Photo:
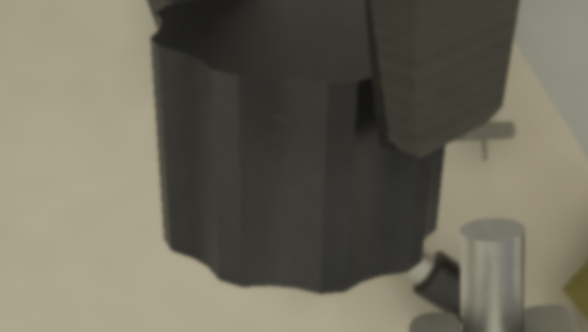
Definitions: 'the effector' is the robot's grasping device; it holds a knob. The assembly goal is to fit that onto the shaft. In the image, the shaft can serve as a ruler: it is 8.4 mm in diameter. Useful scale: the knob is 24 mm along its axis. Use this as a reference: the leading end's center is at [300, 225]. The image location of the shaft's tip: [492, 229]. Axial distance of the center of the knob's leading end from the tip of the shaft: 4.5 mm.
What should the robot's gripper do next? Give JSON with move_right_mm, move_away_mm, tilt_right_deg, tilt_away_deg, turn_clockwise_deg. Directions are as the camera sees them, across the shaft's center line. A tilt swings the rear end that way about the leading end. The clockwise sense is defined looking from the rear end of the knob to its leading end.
{"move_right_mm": 24.0, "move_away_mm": 6.7, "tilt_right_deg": -7, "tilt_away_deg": 7, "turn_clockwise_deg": 0}
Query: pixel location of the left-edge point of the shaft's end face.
[459, 231]
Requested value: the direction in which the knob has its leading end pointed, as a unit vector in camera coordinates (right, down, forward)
[-0.06, 0.81, 0.58]
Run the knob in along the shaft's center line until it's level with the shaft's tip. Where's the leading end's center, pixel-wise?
[303, 259]
